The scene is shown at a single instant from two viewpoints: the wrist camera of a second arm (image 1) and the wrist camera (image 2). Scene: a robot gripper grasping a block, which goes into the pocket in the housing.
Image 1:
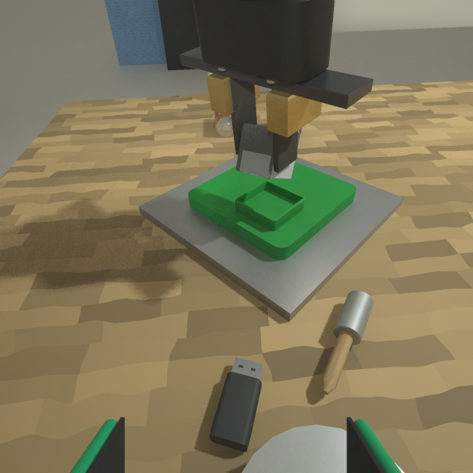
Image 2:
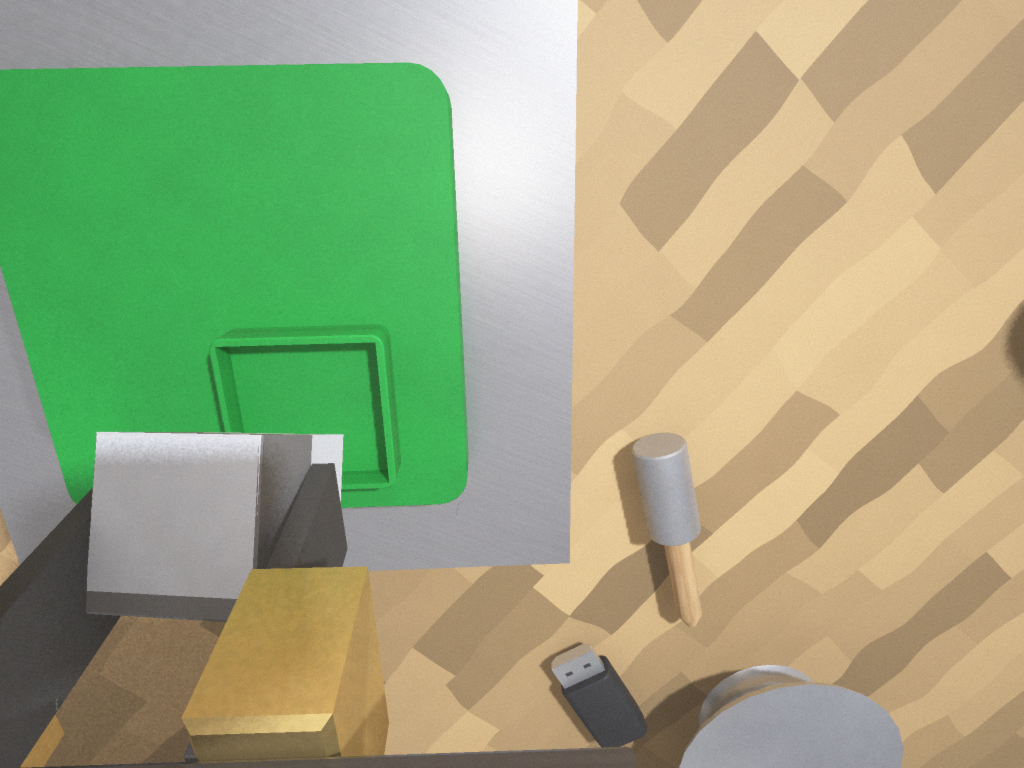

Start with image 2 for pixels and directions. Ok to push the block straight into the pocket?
Not yet. Swing the block's tail end 9 degrees to the right and 24 degrees toward the bottom of the picture, pivoting on its leading end. Move the block 8 mm toward the top of the picture. Then push it straight in.
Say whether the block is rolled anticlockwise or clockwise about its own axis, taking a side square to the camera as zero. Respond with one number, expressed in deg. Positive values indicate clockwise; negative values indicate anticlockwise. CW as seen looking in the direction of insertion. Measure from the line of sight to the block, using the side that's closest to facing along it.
13
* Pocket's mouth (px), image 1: (270, 198)
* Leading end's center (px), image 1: (263, 174)
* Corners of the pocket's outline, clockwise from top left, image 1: (236, 199), (266, 181), (303, 197), (273, 219)
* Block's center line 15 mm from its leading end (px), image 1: (267, 151)
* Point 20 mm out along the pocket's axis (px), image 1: (271, 174)
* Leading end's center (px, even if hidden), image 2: (275, 502)
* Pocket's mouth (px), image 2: (306, 418)
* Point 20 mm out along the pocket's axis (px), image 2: (276, 459)
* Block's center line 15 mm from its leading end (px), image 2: (229, 512)
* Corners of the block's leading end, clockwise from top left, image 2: (217, 434), (342, 436), (336, 573), (209, 567)
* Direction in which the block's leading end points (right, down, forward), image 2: [0.12, 0.08, 0.99]
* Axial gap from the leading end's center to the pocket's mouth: 23 mm
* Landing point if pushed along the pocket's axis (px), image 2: (308, 450)
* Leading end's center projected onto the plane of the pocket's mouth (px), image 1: (262, 203)
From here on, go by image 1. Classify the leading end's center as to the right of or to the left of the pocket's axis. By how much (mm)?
5 mm left
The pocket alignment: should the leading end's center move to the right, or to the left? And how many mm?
5 mm right
